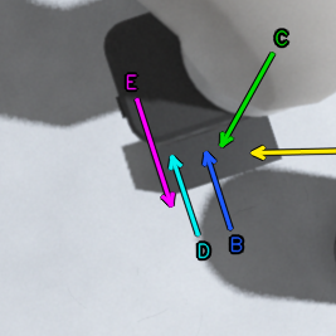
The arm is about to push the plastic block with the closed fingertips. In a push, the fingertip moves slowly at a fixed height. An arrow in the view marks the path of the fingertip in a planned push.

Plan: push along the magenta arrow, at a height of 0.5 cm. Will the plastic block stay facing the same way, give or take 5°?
No
